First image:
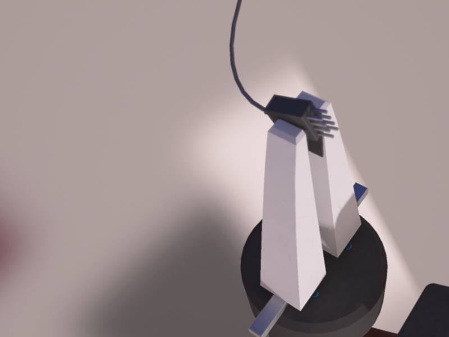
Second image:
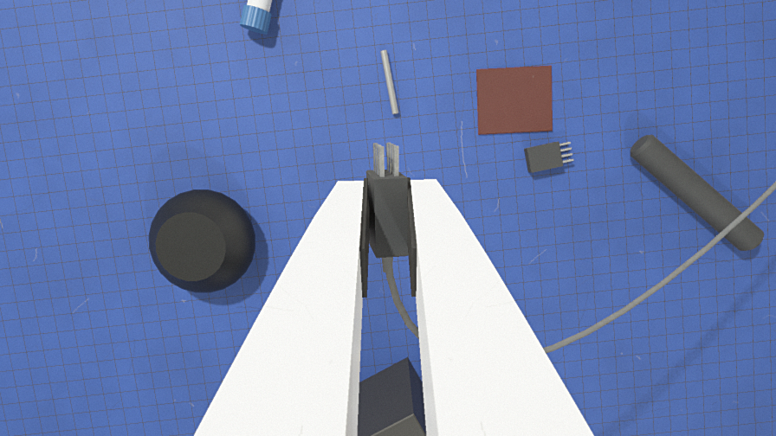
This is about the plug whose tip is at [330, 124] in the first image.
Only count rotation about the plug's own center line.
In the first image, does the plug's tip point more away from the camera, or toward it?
Toward
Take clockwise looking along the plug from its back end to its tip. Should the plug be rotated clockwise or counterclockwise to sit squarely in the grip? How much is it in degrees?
9° counterclockwise
